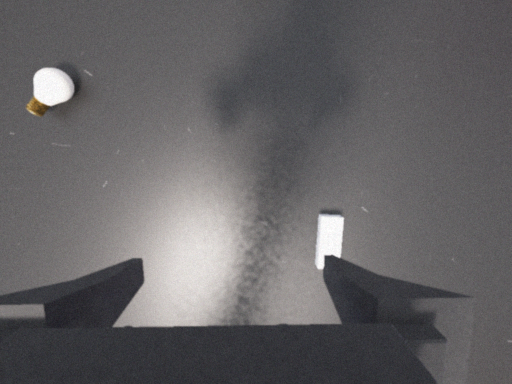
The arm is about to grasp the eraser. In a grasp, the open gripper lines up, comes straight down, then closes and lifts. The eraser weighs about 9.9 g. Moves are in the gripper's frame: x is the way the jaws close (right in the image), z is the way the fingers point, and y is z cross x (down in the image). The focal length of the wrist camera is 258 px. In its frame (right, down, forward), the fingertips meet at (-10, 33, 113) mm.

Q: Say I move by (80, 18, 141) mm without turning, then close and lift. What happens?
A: It's held firmly, and lifts cleanly.

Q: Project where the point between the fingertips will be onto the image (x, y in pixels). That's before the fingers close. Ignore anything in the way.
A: (329, 221)

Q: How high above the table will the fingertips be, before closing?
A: 6 mm
